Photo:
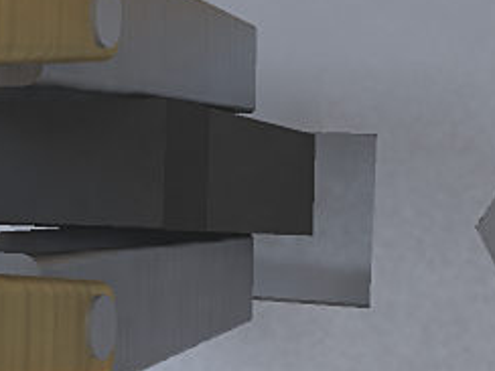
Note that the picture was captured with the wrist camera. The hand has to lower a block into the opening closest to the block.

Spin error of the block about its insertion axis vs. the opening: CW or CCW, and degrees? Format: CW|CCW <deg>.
CCW 1.7

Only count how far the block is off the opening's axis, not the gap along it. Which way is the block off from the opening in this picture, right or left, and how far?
Left, 1.6 mm

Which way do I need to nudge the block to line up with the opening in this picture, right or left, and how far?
Right, 1.6 mm

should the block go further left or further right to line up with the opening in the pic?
further right

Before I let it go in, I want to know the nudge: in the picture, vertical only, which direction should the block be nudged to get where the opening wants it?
Down

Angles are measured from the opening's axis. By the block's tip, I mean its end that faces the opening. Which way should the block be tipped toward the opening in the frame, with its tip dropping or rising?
rising

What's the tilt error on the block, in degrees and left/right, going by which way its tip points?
6.6° right

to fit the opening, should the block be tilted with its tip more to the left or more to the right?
left

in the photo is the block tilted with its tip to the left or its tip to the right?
right
